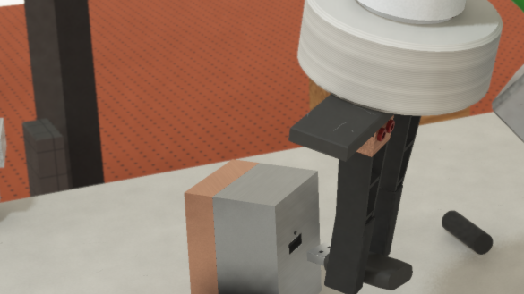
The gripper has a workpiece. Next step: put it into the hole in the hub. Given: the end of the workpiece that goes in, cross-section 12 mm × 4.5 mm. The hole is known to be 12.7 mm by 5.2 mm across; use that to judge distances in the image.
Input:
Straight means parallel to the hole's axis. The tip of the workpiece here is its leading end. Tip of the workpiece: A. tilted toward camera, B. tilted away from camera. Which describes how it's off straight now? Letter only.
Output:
B
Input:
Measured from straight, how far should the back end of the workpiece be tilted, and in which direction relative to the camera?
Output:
18°, away from the camera
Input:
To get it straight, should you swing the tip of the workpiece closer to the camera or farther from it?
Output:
closer
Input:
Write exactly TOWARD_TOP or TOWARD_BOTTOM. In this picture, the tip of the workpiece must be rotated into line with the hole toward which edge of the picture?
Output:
TOWARD_BOTTOM
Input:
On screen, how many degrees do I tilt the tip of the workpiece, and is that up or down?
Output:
6°, down
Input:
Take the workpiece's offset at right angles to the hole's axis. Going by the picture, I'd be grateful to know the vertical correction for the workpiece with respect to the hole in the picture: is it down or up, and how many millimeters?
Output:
Up, 1.9 mm
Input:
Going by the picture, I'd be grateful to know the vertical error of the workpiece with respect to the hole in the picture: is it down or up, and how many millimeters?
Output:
Down, 1.9 mm
